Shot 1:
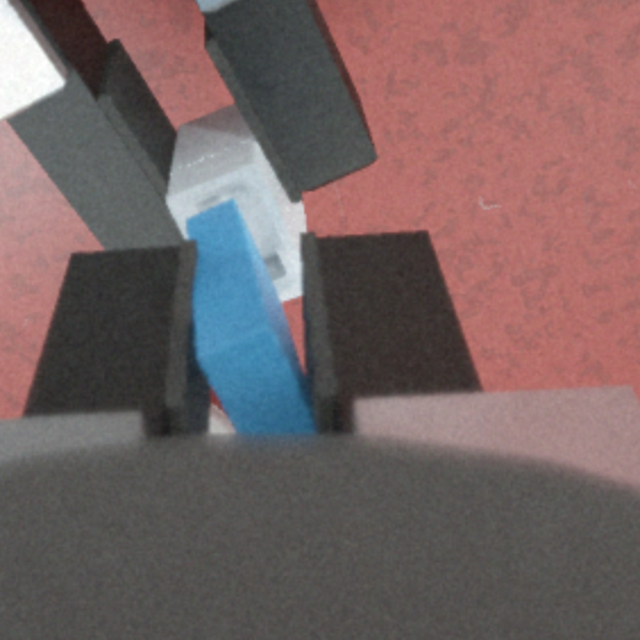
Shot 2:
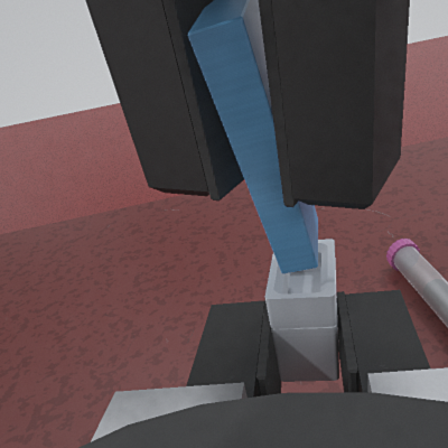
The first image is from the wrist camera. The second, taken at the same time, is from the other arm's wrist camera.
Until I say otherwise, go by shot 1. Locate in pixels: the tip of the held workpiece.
(232, 258)
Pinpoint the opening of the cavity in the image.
(242, 246)
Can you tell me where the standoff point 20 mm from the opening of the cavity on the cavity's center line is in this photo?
(241, 320)
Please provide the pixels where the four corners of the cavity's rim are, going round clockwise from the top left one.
(193, 208), (245, 188), (288, 281), (239, 298)
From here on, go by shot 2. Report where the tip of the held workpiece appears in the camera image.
(300, 245)
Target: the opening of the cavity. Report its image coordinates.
(302, 266)
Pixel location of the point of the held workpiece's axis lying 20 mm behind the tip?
(273, 161)
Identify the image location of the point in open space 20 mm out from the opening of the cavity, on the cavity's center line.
(293, 183)
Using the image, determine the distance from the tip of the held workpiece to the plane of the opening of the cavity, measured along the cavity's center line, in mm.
7.0
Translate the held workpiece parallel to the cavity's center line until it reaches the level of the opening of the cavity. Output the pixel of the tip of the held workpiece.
(303, 272)
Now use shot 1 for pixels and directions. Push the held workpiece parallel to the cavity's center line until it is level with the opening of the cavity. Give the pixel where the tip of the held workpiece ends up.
(233, 234)
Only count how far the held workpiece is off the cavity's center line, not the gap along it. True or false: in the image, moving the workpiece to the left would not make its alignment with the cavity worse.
False
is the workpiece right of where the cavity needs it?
no
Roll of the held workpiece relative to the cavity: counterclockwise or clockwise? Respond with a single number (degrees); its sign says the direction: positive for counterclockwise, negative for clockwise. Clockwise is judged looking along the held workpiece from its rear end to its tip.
0
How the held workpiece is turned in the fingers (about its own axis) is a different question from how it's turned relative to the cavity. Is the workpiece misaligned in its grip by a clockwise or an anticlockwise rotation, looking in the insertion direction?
Anticlockwise
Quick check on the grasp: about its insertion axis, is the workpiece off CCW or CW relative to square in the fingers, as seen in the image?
CCW
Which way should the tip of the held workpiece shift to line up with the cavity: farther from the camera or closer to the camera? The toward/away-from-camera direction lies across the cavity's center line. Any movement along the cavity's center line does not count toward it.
farther
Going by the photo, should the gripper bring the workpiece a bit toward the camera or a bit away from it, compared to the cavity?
A bit away from the camera, 2.0 mm.
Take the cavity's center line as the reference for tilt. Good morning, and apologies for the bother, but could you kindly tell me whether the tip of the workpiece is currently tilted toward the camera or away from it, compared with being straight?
Away
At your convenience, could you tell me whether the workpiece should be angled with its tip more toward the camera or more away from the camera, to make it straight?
Toward
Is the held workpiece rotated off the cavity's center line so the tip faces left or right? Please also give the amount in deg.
5 degrees left
